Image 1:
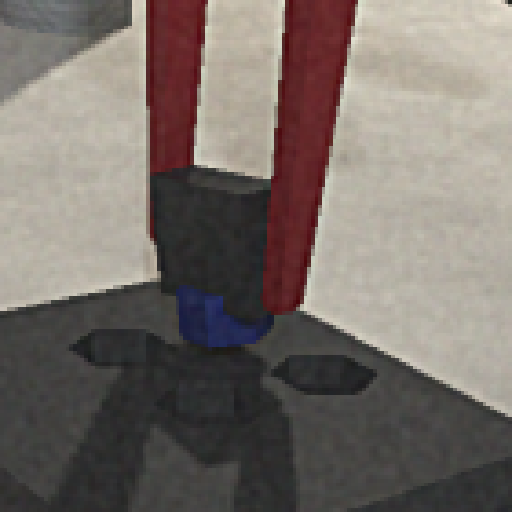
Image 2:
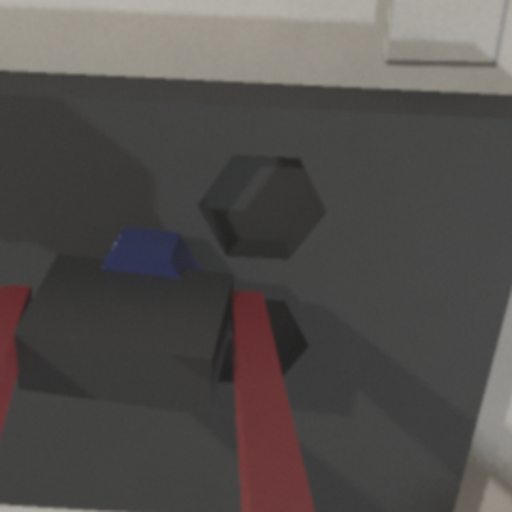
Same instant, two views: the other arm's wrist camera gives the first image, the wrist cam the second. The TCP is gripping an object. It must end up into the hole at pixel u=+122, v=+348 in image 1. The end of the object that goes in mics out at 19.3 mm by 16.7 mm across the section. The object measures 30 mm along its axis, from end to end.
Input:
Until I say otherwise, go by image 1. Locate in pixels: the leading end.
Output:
[227, 333]
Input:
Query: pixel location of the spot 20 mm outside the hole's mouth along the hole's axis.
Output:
[122, 248]
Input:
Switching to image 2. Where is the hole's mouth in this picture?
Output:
[87, 333]
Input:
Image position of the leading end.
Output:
[153, 269]
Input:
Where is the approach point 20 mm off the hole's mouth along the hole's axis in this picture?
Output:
[70, 398]
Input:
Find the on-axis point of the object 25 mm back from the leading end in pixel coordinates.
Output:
[118, 356]
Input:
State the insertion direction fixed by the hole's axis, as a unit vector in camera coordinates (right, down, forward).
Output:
[0.06, -0.51, 0.86]
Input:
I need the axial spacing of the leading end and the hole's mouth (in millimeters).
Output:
4.0 mm
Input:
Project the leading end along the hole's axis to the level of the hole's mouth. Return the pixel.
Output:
[155, 258]
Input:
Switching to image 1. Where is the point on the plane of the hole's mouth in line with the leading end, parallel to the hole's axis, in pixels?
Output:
[226, 352]
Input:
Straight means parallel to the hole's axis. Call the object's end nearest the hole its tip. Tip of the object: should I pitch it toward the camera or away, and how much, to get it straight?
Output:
Away, 4°
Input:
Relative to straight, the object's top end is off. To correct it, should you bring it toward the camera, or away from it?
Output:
toward
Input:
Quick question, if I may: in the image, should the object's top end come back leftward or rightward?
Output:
It should come back 7° rightward.
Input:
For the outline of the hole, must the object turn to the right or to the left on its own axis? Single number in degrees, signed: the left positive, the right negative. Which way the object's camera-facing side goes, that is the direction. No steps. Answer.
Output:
1
